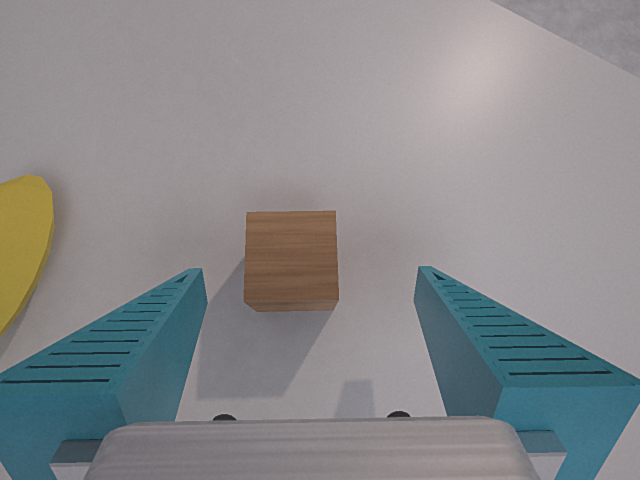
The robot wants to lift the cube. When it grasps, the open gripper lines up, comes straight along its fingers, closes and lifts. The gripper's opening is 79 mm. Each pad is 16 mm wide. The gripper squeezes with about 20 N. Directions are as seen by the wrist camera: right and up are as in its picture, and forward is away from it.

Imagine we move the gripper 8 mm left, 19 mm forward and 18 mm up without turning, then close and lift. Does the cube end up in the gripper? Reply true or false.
true

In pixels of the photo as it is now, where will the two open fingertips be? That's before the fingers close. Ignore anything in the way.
(200, 238) and (386, 237)
